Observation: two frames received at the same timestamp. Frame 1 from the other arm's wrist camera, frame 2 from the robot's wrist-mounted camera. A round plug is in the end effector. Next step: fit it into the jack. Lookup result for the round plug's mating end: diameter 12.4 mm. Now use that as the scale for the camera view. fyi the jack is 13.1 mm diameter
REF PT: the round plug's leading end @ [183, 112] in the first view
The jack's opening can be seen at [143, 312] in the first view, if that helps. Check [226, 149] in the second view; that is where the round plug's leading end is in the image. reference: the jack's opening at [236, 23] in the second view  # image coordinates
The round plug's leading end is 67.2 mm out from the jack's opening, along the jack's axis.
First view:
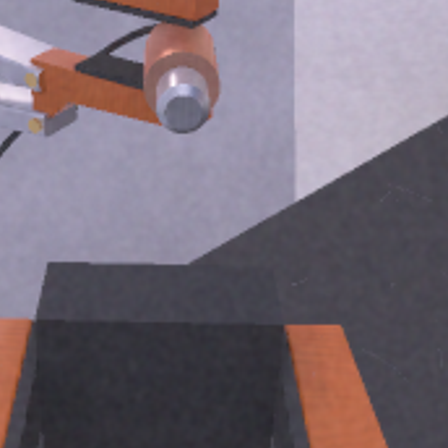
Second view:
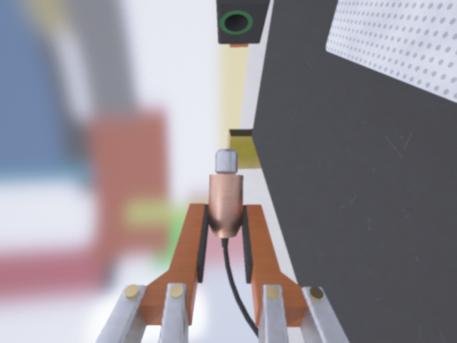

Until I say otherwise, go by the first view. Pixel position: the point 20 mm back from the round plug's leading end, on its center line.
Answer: [181, 78]

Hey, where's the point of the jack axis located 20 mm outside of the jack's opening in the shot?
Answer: [146, 246]

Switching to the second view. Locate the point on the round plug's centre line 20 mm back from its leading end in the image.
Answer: [226, 186]

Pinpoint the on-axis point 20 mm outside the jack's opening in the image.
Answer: [237, 59]

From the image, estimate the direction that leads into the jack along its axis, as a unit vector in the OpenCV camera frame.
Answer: [-0.02, -1.00, 0.06]

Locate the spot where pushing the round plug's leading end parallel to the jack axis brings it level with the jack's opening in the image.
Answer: [224, 32]

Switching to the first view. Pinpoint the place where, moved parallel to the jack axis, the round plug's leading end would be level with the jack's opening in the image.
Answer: [191, 279]

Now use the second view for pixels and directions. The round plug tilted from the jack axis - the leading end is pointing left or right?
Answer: Right

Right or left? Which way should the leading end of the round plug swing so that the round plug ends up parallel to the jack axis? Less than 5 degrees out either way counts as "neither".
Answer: neither

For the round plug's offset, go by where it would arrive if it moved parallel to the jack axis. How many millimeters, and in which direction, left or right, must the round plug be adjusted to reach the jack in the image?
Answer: 6.9 mm, right

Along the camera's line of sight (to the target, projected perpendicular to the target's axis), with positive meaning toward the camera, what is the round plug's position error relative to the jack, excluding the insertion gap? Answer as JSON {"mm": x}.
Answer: {"mm": -7.2}

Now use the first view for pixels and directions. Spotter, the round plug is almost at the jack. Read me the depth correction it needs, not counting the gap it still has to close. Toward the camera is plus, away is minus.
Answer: -6.4 mm

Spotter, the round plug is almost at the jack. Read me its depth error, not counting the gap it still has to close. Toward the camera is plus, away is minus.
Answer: +6.4 mm
